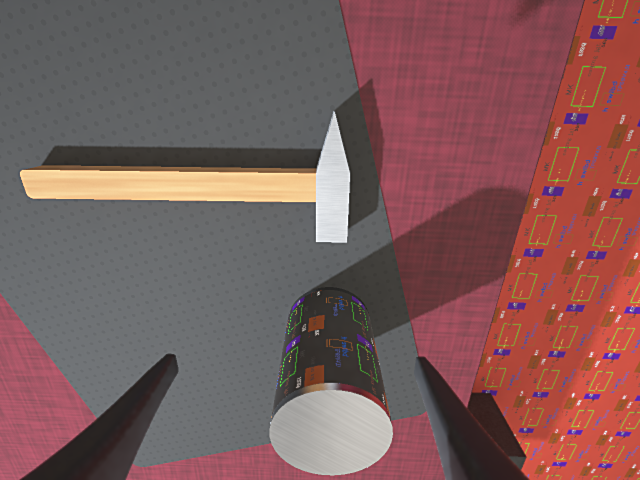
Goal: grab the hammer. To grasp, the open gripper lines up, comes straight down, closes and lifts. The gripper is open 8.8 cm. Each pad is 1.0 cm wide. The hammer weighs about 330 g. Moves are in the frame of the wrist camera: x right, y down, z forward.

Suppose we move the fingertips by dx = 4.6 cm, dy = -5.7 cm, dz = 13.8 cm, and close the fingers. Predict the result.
It slips out of the fingers as they lift.

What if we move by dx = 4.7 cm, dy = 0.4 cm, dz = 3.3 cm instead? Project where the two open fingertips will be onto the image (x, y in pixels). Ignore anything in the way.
(306, 345) and (494, 347)

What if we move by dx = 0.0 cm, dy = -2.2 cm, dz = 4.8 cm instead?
(217, 284) and (388, 286)
